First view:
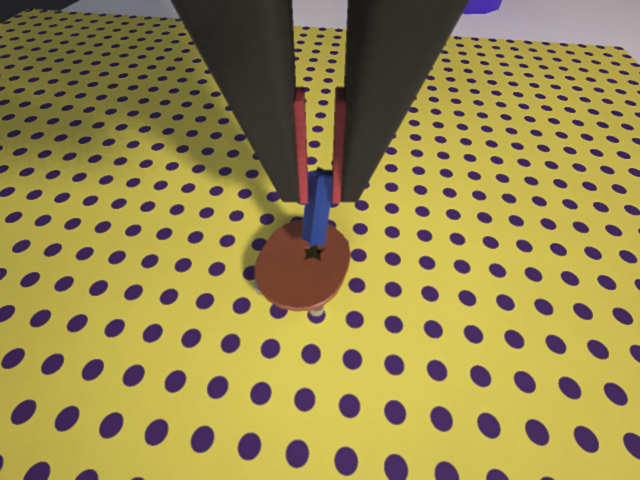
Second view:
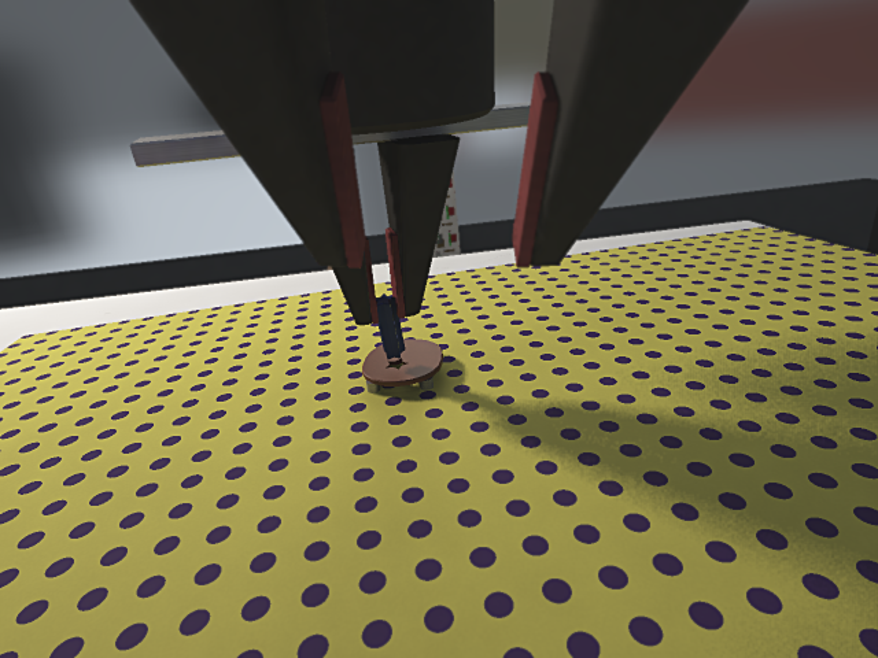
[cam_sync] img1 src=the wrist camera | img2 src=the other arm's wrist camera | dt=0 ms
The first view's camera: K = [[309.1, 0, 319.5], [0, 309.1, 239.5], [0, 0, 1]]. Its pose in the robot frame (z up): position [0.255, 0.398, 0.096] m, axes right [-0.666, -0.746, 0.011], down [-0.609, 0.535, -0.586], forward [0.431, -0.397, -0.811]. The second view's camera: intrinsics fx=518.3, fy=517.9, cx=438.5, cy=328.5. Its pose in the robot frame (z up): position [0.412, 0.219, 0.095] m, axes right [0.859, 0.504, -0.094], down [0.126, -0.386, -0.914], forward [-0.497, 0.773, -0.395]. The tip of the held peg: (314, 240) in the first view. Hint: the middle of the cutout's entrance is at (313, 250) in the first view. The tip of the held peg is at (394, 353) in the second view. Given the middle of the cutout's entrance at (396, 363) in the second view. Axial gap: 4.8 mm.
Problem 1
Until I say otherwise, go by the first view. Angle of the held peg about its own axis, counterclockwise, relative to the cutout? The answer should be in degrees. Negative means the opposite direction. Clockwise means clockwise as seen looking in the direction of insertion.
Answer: +21
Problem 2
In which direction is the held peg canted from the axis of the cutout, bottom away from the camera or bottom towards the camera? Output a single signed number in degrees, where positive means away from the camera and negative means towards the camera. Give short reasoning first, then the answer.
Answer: If it were straight, the held peg would be seen about 36° from end-on
It's seen about 51° from end-on
Its upper end leans 51 - 36 = 15° away from the camera, so its bottom points towards the camera
=> -15
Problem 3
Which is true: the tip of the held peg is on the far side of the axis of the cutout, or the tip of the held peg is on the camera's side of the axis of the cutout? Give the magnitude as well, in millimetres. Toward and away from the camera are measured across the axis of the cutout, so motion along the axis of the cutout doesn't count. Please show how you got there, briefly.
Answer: The first view: bottom at (314, 240), cutout at (313, 250)
The second view: bottom at (394, 353), cutout at (396, 363)
Let g be the gap along the axis, d the offset away from the first view's camera, and s the offset to the right in the first view
s ≈ 0.3 mm
In the first view it looks 3.4 mm out along the axis: 0.56 g + 0.83 d = 3.4
In the second view it looks 3.9 mm out along the axis: 0.89 g - 0.44 d - 0.09 s = 3.9
Solving: g = 4.8 mm, d = 0.8 mm
=> Far side, 0.8 mm
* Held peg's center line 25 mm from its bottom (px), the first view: (322, 174)
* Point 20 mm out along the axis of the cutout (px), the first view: (312, 213)
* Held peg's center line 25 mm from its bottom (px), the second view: (383, 300)
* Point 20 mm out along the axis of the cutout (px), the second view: (389, 315)
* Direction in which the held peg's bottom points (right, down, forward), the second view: [0.10, 0.76, 0.64]
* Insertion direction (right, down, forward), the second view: [0.09, 0.91, 0.39]
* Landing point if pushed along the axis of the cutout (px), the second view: (396, 365)
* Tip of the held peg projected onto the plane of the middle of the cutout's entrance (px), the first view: (314, 248)
